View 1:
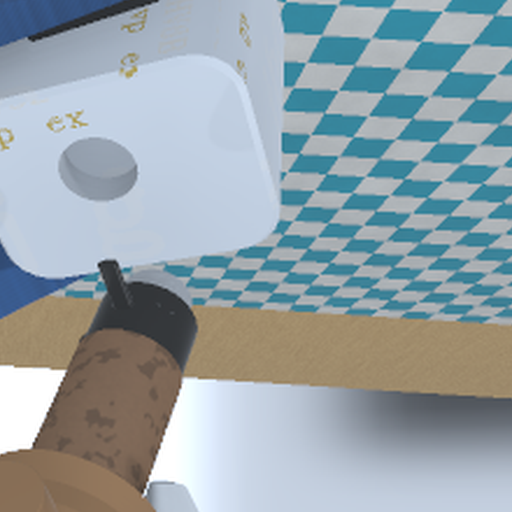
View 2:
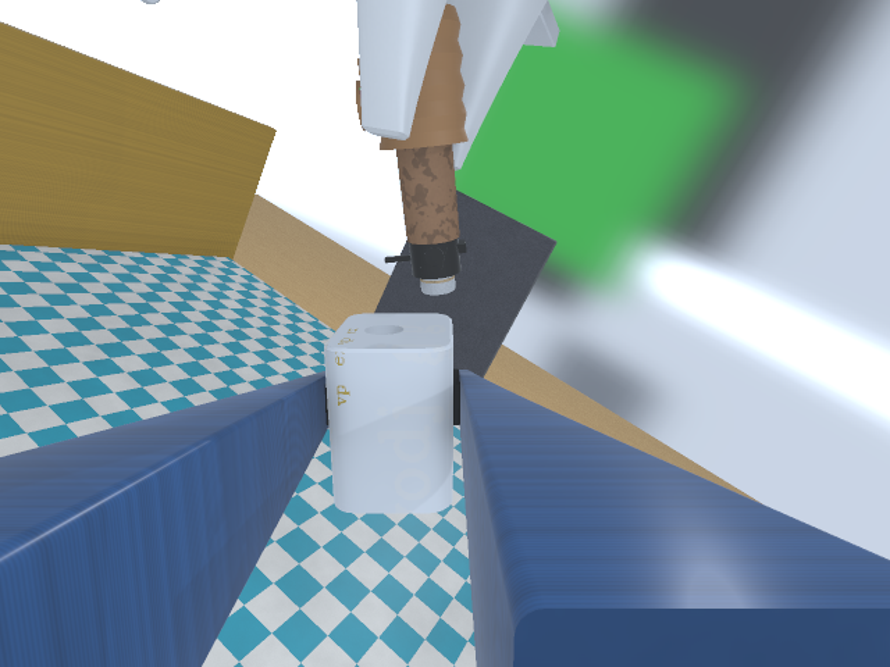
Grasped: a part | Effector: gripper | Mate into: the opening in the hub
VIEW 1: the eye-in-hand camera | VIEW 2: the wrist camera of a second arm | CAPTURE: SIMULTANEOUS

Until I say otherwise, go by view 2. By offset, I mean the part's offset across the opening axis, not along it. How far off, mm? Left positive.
-16 mm
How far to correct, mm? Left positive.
16 mm
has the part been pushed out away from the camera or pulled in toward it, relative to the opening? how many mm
pushed out away from the camera, 4 mm
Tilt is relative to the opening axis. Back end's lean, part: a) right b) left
b
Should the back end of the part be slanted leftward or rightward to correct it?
It should be slanted rightward.
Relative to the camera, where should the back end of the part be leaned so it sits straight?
Away from the camera
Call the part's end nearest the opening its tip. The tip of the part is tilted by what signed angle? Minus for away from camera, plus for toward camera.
-8°
